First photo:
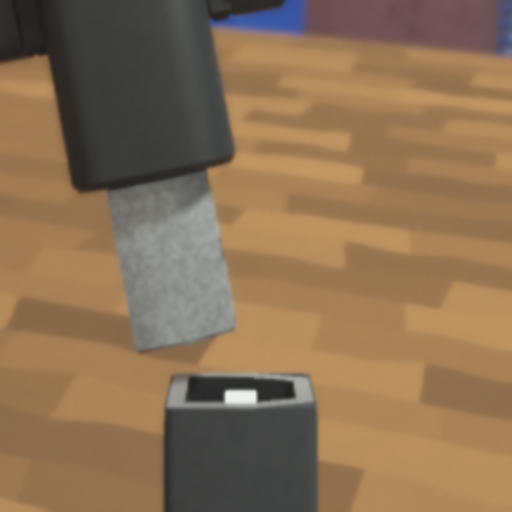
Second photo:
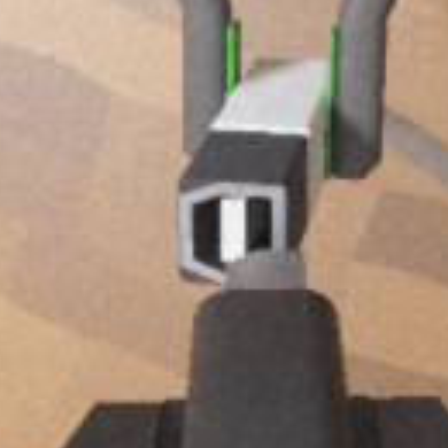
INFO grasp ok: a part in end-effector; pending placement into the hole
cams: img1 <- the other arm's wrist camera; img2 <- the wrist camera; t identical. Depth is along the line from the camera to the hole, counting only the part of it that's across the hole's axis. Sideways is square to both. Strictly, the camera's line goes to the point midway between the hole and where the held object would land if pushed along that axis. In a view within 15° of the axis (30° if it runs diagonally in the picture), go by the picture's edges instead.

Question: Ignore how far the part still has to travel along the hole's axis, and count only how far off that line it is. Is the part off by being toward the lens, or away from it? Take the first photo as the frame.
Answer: Away from the lens, 4 mm.

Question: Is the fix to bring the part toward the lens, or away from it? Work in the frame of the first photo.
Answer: Toward the lens, 4 mm.

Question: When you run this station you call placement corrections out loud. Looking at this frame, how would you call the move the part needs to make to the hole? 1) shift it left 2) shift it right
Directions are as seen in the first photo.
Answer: 2

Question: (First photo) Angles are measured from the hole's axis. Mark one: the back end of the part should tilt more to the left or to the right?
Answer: right
